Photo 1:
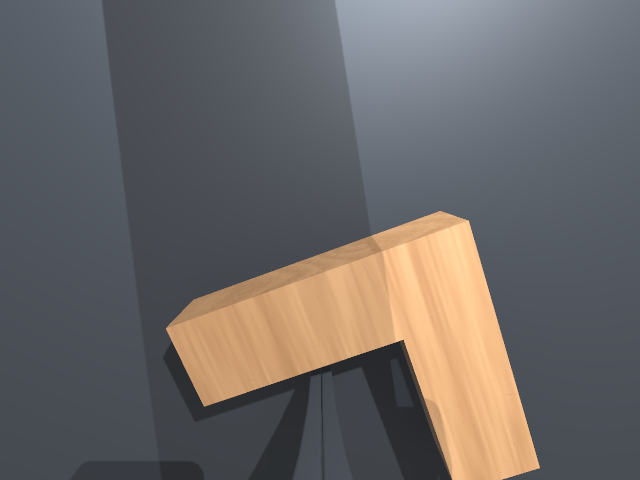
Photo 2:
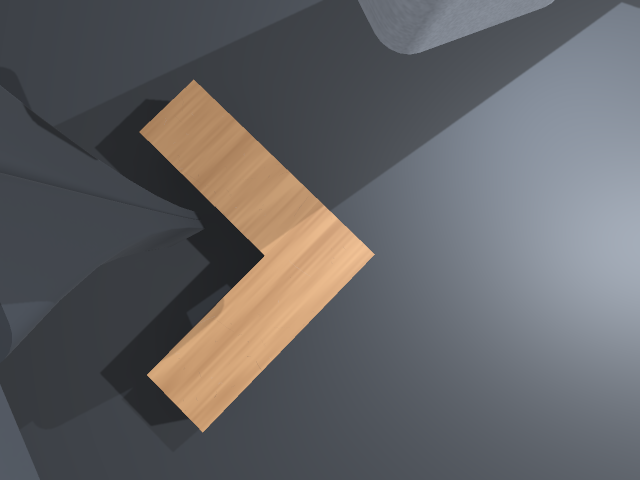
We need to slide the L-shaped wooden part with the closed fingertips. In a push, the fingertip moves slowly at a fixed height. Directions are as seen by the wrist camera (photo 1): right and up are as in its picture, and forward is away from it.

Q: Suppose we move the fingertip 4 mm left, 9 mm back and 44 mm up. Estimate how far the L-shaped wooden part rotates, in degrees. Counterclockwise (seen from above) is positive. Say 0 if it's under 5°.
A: -36

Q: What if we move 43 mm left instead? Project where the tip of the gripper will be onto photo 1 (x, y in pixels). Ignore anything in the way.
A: (197, 381)
